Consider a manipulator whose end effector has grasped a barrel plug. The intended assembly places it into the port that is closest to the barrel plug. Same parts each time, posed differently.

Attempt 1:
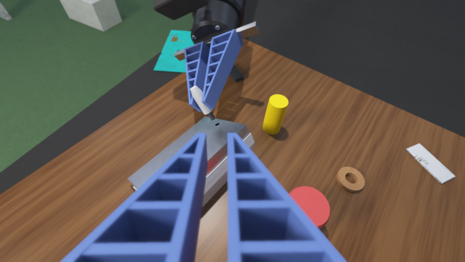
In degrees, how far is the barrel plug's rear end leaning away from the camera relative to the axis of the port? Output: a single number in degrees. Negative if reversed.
6

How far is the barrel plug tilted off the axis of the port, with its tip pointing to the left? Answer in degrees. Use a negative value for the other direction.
-7

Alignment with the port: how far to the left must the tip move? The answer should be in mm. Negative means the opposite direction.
-1.5
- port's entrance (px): [217, 124]
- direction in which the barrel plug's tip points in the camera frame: [0.47, 0.77, 0.43]

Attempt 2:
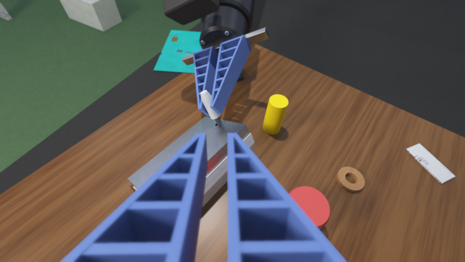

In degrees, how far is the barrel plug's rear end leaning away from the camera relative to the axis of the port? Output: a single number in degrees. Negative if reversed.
1

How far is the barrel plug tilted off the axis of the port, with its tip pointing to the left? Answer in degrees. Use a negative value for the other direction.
-2

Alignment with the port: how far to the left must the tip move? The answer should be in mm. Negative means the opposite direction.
2.5
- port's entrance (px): [217, 124]
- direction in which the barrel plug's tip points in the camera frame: [0.38, 0.78, 0.49]

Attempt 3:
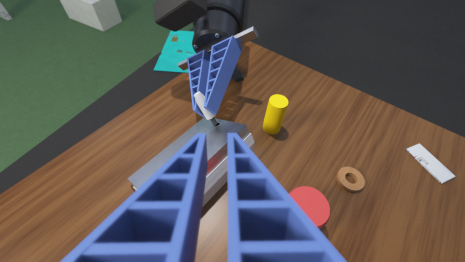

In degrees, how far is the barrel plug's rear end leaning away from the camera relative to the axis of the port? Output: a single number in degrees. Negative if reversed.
4

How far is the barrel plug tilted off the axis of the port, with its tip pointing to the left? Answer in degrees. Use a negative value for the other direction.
-5

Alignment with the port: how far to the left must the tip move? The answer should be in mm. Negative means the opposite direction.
-2.0
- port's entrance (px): [217, 124]
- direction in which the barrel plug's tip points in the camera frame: [0.44, 0.77, 0.46]

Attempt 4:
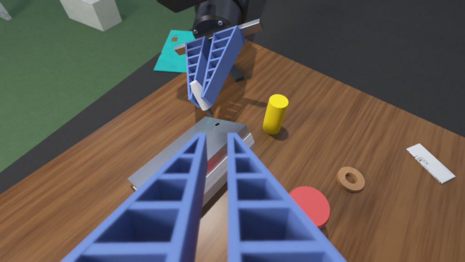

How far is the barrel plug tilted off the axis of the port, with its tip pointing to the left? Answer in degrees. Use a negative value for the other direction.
-3

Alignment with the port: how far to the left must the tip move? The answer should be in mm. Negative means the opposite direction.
-2.3
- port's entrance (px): [217, 124]
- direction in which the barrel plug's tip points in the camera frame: [0.38, 0.77, 0.51]

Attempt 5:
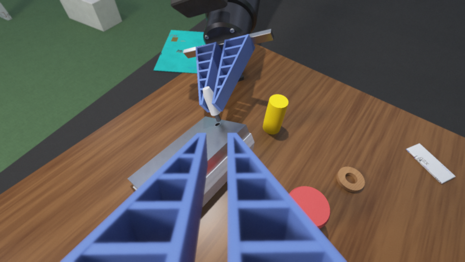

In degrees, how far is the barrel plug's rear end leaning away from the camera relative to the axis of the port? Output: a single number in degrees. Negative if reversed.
-2

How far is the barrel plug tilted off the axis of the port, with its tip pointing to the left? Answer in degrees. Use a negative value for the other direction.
2

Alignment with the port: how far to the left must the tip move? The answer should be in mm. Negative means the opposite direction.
3.3
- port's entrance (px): [217, 124]
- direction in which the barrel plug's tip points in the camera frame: [0.29, 0.79, 0.54]

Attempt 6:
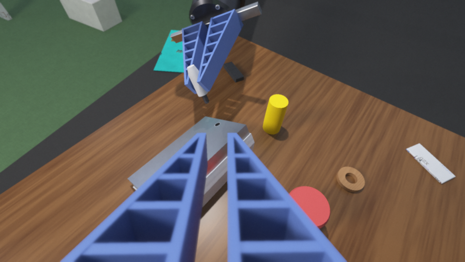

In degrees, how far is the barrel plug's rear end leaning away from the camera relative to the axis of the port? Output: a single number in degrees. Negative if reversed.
0

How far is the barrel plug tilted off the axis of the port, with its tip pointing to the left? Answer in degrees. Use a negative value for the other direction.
0

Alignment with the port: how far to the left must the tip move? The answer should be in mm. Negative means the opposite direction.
0.0
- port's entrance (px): [217, 124]
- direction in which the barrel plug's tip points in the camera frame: [0.34, 0.79, 0.51]

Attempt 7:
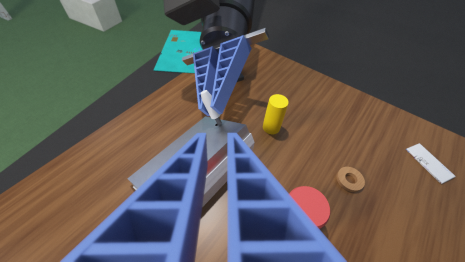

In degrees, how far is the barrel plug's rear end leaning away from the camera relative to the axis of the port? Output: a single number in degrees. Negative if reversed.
1

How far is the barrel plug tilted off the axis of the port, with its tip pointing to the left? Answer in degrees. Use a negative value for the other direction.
-2

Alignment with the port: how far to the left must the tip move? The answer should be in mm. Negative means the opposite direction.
2.8
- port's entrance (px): [217, 124]
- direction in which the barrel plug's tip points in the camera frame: [0.38, 0.78, 0.49]

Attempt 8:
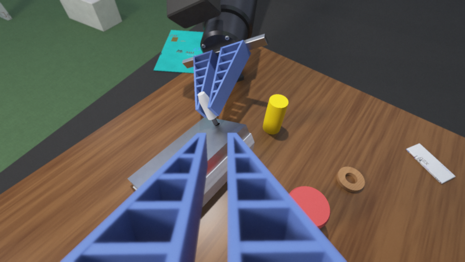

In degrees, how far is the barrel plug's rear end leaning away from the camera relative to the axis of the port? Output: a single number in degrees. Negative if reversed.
-4

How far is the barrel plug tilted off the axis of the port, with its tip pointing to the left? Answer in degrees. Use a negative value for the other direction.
-1

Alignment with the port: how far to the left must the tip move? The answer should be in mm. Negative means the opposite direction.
-1.3
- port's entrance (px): [217, 124]
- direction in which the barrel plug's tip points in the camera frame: [0.34, 0.75, 0.57]
